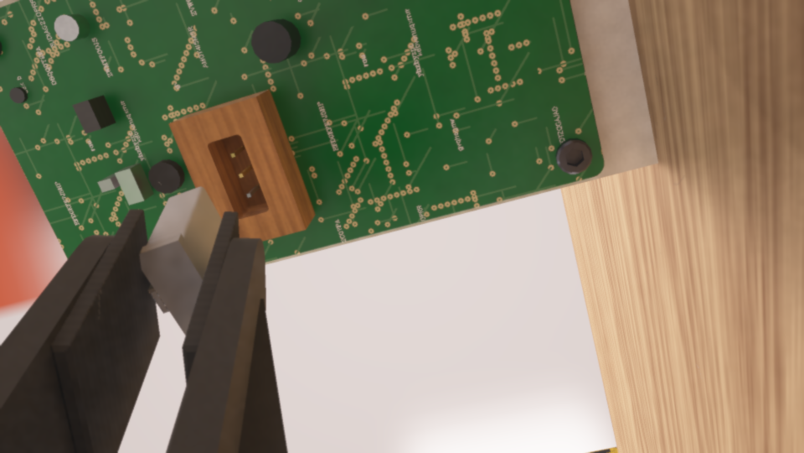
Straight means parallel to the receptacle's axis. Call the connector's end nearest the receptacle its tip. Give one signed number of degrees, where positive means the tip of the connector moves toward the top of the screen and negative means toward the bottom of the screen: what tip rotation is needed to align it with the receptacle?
-9

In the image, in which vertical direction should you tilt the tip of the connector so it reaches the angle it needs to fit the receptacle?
Down

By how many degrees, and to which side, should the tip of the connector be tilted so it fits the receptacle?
10° to the right

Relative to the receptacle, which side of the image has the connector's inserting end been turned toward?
Left

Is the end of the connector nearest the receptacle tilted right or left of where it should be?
left

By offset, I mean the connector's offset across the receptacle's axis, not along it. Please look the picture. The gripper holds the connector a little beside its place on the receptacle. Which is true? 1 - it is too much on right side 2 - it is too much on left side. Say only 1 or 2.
2

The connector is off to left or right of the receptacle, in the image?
Left

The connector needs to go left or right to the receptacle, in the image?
Right

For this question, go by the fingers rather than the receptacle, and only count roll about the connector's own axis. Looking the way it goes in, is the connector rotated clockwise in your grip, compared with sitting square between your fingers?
No

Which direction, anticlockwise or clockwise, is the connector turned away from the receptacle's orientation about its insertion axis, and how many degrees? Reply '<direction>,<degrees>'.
anticlockwise,2

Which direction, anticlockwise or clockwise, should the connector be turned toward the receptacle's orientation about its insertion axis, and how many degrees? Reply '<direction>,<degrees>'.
clockwise,2

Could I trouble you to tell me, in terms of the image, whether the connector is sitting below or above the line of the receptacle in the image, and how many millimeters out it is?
Below, 5.3 mm

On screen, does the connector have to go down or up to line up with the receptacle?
Up

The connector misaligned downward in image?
Yes
